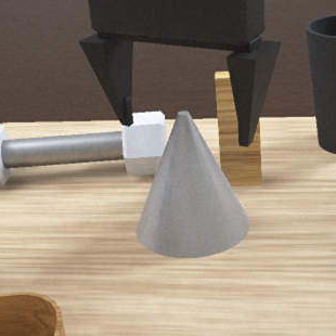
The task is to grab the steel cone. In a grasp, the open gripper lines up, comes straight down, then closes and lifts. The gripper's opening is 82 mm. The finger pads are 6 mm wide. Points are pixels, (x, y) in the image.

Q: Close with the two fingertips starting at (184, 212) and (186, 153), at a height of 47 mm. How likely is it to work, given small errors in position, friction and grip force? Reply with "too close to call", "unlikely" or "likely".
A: too close to call
